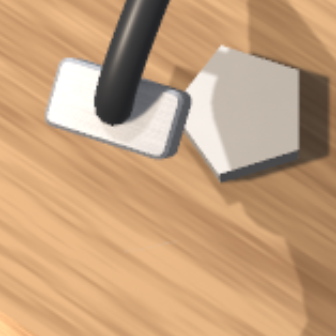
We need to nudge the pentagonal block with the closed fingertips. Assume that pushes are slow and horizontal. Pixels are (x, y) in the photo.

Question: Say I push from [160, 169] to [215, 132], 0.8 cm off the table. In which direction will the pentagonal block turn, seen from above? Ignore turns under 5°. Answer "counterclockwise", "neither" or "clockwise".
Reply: neither
